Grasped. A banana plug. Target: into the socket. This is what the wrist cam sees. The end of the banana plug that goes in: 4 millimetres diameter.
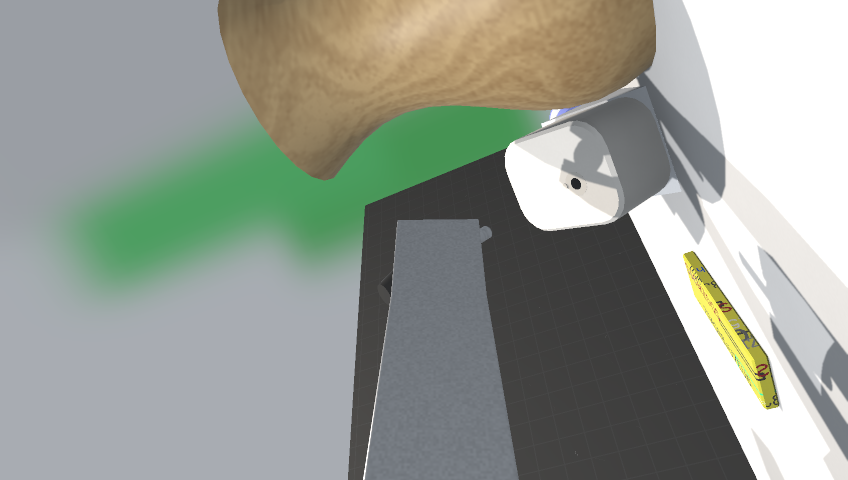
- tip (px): x=488, y=230
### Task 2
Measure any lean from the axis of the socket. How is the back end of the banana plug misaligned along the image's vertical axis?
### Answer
Tilted down
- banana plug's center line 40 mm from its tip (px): x=384, y=294
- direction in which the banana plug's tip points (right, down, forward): [0.76, -0.45, 0.47]
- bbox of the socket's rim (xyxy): [570, 177, 581, 189]
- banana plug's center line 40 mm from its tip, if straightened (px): x=384, y=290
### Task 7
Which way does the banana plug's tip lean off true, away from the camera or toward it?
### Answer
Toward
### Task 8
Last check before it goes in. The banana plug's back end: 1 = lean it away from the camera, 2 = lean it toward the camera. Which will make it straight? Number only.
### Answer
2
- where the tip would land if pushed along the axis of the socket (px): x=574, y=182
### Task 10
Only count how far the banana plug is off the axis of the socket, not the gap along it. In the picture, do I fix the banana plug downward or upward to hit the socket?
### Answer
Fix it downward in the picture.
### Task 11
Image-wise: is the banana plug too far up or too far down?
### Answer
Too far up
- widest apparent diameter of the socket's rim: 13 px
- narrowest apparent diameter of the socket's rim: 9 px
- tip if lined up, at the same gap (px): x=490, y=232
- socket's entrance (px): x=575, y=183
